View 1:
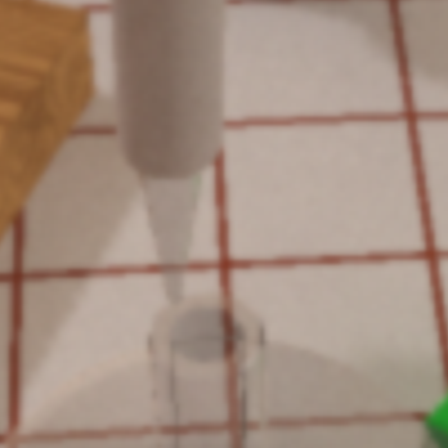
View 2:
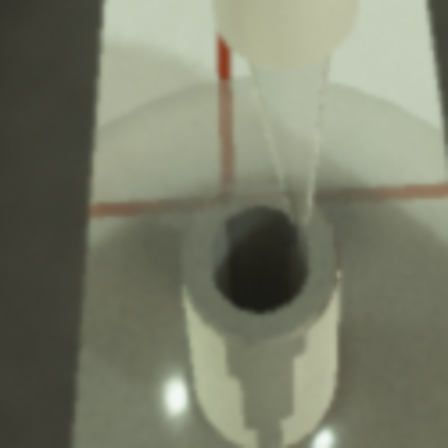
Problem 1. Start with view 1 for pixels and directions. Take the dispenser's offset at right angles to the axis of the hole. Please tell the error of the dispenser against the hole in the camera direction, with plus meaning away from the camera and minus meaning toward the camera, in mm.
-0.6 mm

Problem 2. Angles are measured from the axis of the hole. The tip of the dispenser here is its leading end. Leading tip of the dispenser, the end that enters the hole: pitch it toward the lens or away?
Toward the lens

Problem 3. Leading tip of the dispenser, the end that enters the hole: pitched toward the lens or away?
Away

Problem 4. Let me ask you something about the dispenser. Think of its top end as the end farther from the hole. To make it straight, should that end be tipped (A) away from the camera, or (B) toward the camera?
A

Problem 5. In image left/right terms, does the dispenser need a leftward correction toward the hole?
No

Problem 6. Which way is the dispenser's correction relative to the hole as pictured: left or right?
Right
